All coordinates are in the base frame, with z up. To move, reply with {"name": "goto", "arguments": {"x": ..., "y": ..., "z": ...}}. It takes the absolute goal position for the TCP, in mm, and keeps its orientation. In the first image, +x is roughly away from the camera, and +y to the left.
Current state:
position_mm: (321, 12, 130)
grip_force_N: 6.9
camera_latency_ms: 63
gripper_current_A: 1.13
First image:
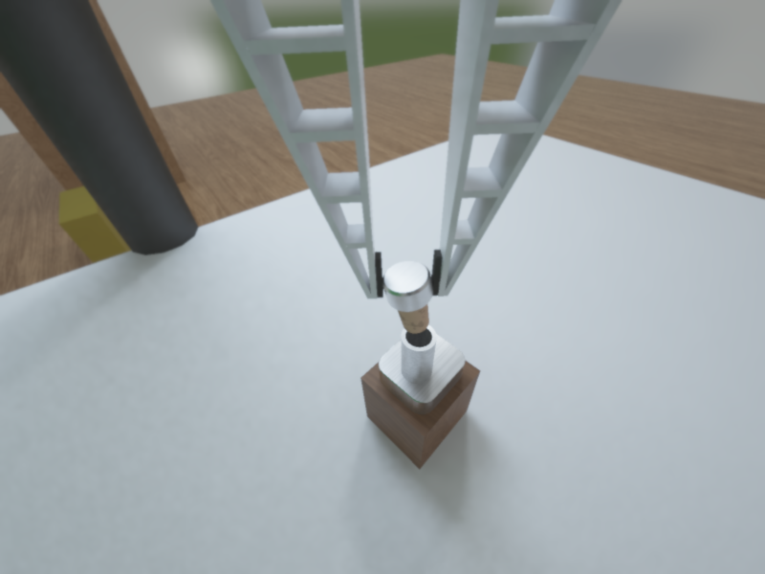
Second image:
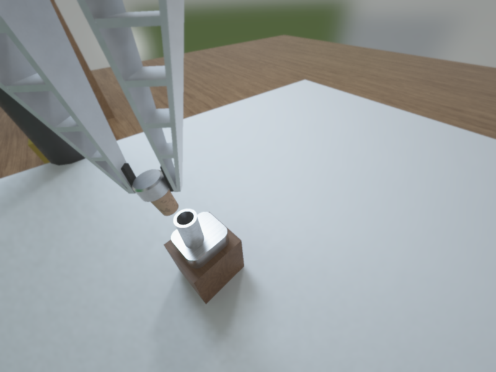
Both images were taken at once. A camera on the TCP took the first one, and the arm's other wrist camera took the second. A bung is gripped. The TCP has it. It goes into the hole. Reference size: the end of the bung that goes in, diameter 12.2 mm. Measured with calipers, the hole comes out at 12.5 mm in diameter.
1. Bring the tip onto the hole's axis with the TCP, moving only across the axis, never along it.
{"name": "goto", "arguments": {"x": 329, "y": 10, "z": 130}}
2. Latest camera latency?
63 ms
